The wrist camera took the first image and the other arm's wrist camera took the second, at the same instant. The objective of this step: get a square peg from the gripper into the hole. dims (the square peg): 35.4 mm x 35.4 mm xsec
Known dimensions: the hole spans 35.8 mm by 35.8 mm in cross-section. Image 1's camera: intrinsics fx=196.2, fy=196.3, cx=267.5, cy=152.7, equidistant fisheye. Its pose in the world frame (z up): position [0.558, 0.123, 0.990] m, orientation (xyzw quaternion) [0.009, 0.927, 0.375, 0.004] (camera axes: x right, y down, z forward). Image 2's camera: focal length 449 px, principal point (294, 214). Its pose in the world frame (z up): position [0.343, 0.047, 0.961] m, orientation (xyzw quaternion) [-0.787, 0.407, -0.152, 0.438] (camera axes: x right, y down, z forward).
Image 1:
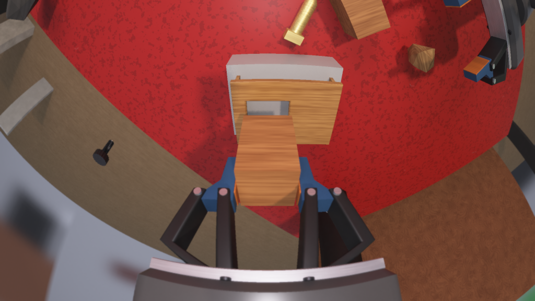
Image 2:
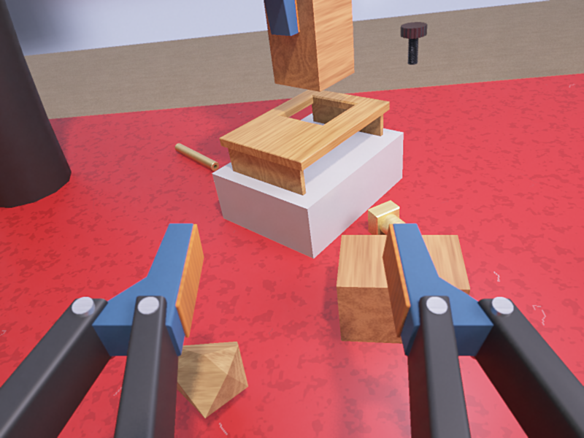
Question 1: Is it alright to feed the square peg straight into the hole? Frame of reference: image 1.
Yes. It's lined up and straight, so slide it straight in.
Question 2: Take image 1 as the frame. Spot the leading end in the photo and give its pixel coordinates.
(267, 134)
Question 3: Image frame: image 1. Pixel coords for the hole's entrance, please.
(267, 119)
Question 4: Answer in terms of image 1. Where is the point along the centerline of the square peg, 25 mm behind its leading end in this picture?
(267, 156)
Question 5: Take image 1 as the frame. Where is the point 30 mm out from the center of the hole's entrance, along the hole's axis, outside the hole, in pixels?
(267, 142)
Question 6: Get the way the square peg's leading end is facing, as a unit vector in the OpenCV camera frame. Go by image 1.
[0.00, -0.69, 0.72]
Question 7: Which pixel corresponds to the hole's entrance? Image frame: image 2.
(317, 109)
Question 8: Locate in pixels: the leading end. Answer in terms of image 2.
(314, 78)
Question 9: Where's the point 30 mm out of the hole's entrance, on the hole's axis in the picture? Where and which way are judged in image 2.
(313, 62)
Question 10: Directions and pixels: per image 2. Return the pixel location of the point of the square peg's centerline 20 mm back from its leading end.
(311, 45)
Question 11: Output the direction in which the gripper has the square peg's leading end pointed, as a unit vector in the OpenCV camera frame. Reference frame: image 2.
[0.11, 0.81, 0.57]
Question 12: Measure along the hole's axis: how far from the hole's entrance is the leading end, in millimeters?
20.4 mm
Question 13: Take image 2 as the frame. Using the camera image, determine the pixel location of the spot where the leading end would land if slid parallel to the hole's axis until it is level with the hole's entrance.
(317, 109)
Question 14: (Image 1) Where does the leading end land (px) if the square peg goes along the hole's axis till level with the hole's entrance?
(267, 119)
